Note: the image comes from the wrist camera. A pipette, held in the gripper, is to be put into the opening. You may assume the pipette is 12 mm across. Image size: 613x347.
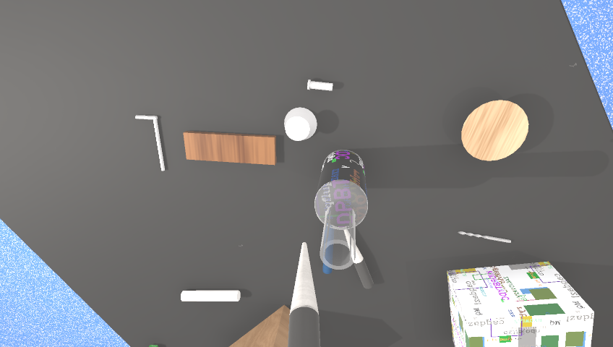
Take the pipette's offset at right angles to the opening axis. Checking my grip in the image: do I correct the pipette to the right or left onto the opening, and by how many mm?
Right, 19.4 mm
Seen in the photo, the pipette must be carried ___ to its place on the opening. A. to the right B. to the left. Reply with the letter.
A
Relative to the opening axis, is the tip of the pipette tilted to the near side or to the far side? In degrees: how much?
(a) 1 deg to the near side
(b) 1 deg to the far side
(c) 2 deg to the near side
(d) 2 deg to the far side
c
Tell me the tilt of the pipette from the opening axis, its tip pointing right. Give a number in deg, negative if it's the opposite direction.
-8
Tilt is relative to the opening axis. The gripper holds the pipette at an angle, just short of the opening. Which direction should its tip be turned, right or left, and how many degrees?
Right, 8 degrees
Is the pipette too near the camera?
Yes
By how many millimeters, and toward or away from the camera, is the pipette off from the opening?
14.8 mm toward the camera.
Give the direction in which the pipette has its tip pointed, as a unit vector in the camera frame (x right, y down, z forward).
[0.00, -0.42, 0.91]
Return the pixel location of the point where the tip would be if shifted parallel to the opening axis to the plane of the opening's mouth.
(308, 228)
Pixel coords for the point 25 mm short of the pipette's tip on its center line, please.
(304, 276)
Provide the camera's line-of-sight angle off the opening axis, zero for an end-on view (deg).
35
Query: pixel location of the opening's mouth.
(337, 254)
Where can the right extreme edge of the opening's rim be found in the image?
(351, 257)
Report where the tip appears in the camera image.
(304, 244)
